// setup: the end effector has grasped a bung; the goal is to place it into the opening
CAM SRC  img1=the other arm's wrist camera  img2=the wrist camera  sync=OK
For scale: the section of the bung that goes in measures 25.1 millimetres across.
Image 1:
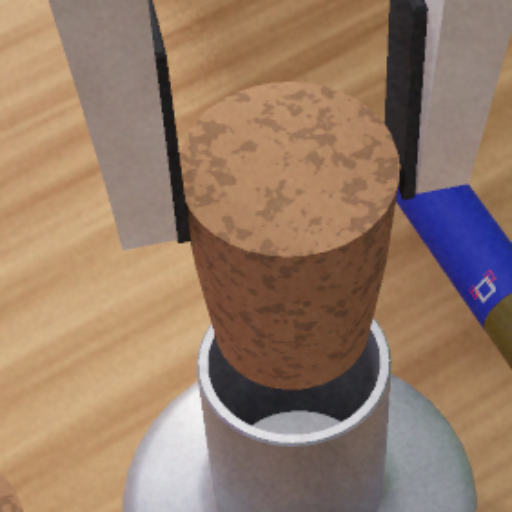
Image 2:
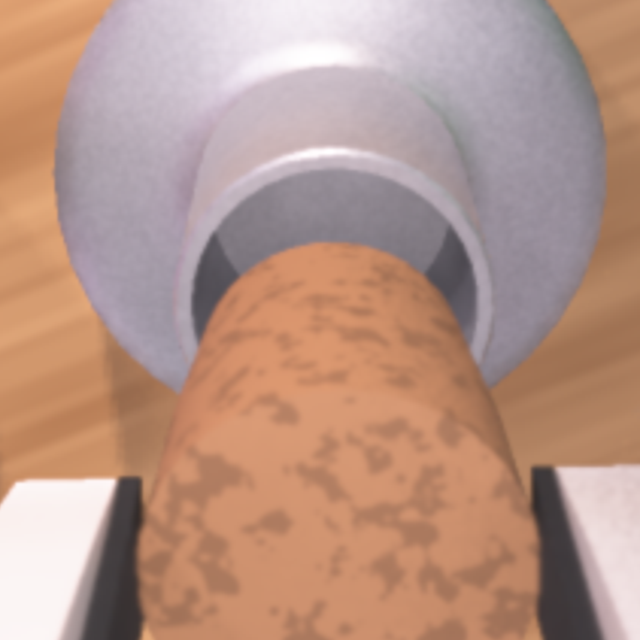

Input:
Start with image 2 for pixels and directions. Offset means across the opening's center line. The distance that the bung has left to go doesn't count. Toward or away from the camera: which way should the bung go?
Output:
Toward the camera

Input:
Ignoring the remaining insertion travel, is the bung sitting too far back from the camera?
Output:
Yes.

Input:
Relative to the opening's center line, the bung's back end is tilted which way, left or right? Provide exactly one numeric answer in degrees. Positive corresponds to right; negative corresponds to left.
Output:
0

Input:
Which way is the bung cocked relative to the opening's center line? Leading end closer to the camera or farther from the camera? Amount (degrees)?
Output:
3° closer
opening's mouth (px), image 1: (293, 360)
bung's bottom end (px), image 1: (292, 321)
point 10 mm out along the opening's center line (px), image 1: (292, 321)
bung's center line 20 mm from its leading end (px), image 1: (290, 237)
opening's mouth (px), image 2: (334, 307)
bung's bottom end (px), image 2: (332, 366)
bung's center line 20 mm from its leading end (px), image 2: (336, 475)
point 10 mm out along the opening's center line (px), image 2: (335, 346)
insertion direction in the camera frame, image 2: [-0.01, -0.33, 0.95]
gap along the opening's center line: 0.0116 m
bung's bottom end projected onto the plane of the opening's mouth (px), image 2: (331, 320)
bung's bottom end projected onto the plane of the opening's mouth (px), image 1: (293, 367)
